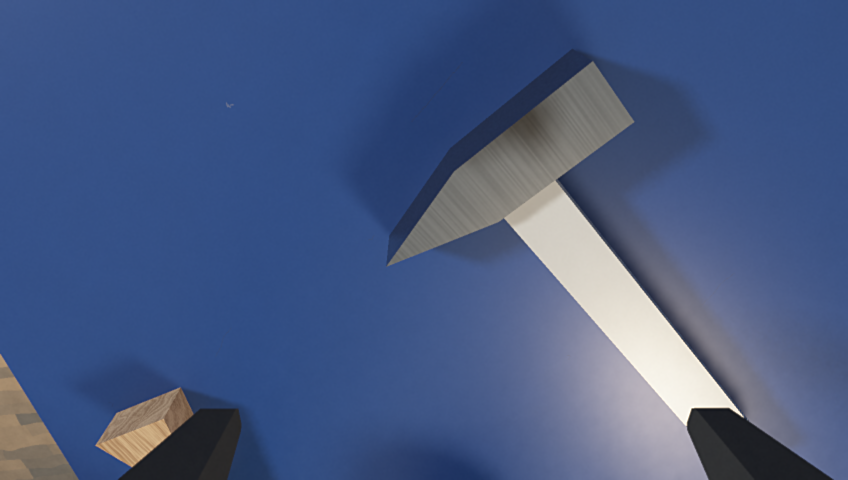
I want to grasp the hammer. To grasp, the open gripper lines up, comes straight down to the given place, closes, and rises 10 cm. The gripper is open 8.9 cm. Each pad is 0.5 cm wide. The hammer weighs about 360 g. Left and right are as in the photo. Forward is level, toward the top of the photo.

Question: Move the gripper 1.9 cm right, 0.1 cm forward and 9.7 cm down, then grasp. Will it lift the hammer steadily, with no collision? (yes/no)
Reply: no

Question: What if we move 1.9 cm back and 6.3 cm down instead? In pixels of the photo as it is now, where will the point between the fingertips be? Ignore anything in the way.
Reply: (447, 311)

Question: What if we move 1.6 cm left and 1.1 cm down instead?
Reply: (387, 378)
